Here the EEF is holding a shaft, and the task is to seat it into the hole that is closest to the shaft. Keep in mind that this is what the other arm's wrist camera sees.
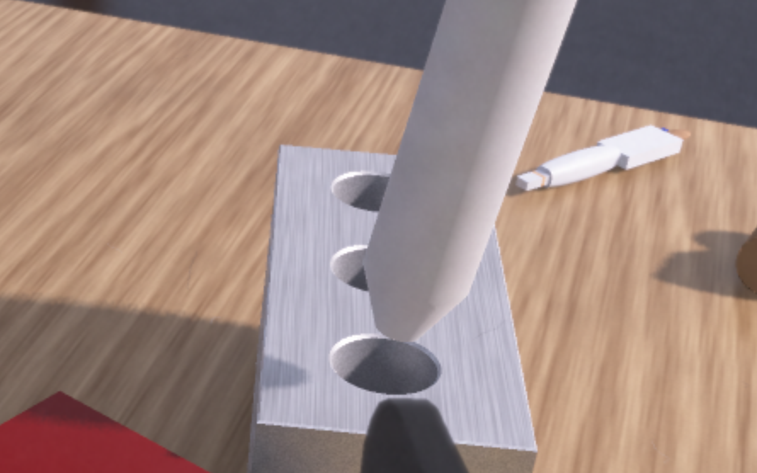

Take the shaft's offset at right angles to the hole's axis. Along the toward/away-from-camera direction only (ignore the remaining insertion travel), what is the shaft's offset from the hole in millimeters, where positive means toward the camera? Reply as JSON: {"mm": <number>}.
{"mm": 8.1}

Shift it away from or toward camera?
Away

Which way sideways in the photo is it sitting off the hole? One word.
right

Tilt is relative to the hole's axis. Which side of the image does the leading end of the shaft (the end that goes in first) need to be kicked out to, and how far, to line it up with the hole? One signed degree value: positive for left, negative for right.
-8°
